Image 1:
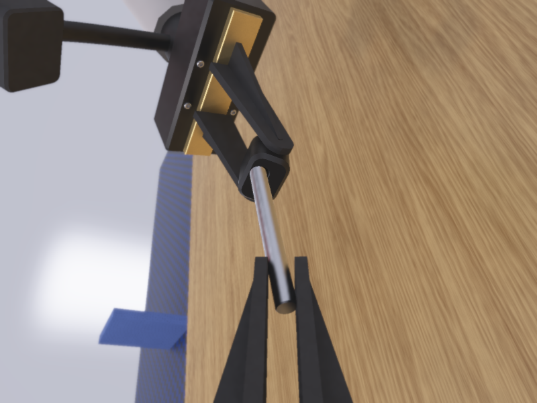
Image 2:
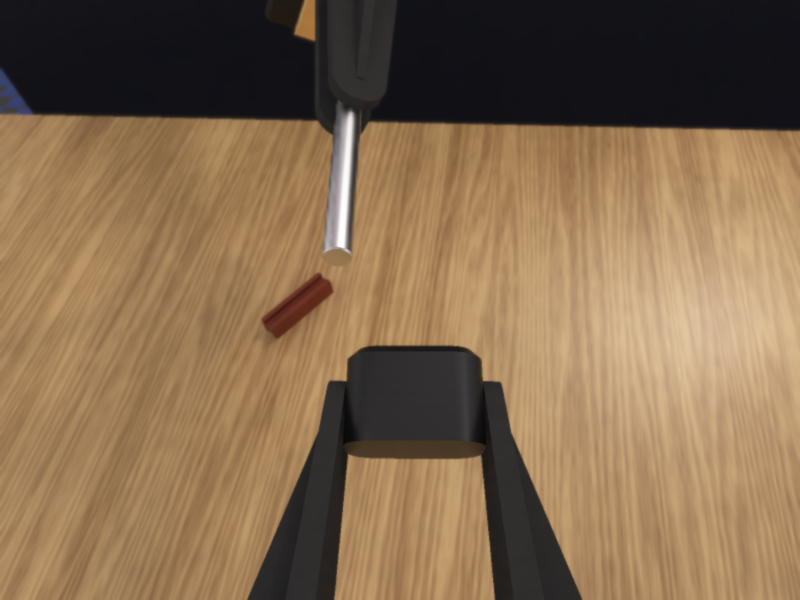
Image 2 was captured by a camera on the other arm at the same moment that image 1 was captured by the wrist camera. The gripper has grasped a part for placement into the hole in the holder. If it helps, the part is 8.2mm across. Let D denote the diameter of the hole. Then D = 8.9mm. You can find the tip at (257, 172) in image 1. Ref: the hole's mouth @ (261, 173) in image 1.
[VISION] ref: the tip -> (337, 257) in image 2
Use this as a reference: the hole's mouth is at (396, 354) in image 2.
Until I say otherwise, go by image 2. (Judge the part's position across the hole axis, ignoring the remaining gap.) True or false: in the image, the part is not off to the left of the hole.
False
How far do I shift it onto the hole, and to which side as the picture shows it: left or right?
16 mm to the right
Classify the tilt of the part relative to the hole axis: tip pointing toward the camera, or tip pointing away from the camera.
toward
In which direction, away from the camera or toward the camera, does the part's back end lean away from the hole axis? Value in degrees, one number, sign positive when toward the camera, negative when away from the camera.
-10
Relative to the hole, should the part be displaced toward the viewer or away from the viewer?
Away from the viewer
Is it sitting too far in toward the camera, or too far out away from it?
Too far in toward the camera
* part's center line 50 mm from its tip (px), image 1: (273, 246)
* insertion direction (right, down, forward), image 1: [0.02, -0.62, 0.78]
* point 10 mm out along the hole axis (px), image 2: (397, 318)
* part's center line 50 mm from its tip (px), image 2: (347, 131)
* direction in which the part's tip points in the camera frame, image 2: [0.00, 0.82, -0.57]
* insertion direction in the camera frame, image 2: [-0.01, 0.91, -0.41]
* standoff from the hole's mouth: 24 mm
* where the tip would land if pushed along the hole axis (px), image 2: (331, 344)
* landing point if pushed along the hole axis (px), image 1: (259, 147)
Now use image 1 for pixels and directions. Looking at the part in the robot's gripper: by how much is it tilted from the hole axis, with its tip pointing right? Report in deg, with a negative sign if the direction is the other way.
-10
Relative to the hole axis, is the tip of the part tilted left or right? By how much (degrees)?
left, 10°
